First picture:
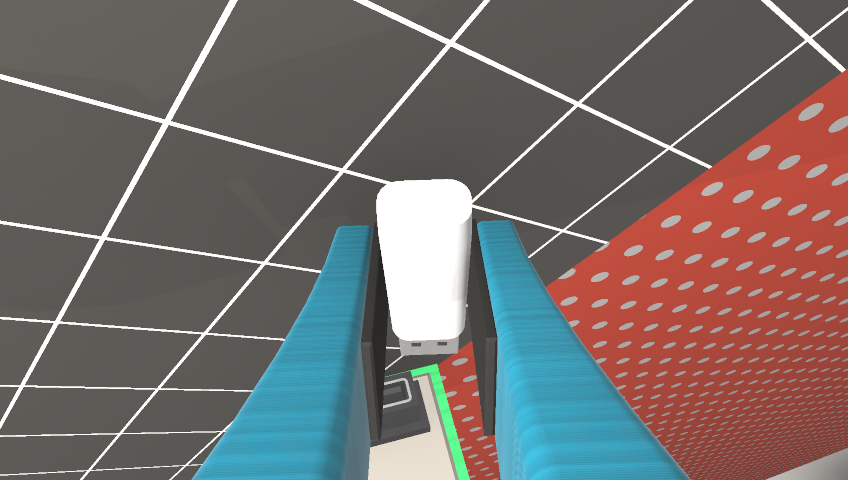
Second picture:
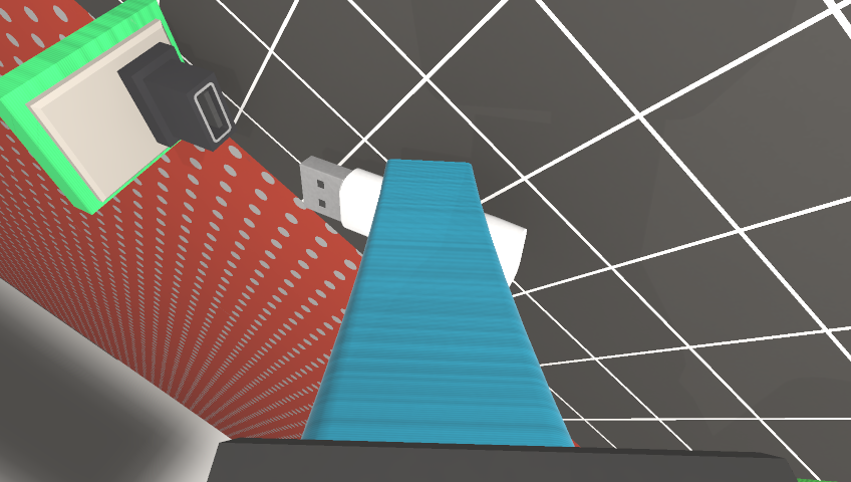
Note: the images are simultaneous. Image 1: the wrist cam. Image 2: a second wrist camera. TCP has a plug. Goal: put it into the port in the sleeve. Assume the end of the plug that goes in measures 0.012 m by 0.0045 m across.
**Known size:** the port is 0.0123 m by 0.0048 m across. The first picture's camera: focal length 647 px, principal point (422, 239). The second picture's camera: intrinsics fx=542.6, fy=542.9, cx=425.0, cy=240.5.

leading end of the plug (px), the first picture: (429, 344)
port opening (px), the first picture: (382, 395)
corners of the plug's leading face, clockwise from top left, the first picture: (400, 336), (457, 334), (458, 353), (401, 355)
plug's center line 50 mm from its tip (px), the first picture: (424, 209)
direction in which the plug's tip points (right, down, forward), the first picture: [0.02, 0.53, 0.85]
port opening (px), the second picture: (213, 113)
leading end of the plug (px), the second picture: (307, 181)
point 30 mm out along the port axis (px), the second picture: (320, 151)
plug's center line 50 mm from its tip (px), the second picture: (508, 257)
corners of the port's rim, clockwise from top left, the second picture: (195, 96), (211, 84), (229, 128), (215, 140)
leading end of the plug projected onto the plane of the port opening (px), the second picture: (231, 152)
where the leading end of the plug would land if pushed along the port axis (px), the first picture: (430, 382)
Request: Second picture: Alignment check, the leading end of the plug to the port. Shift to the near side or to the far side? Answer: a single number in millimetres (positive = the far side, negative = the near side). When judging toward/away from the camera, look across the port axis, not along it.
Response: -10
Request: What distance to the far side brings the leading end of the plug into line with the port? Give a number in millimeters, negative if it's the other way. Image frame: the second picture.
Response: -10
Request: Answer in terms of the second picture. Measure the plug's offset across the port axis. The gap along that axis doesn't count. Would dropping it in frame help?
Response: No
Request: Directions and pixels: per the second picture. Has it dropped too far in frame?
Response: Yes
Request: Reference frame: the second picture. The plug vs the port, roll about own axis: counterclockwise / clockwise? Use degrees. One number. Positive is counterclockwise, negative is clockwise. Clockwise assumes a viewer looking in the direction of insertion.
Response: -12.7
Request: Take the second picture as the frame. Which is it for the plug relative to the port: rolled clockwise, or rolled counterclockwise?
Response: clockwise
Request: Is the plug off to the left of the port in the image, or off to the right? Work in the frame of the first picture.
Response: It's off to the right.
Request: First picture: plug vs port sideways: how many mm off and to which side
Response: 12 mm, right
